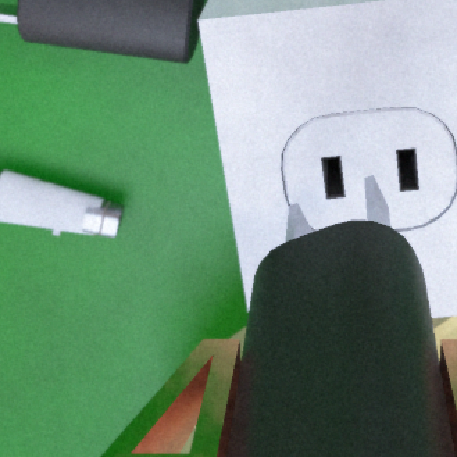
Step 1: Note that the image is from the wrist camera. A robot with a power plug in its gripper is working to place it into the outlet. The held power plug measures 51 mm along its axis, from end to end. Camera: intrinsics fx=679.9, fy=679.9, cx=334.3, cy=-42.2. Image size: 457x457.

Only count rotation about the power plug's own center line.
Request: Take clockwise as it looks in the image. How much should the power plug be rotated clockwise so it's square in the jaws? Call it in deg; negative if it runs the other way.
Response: +23
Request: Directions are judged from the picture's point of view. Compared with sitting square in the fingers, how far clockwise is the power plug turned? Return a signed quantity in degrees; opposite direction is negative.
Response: -23
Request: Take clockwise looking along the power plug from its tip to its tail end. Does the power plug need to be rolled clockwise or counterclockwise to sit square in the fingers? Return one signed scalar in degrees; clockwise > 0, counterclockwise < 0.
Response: -23
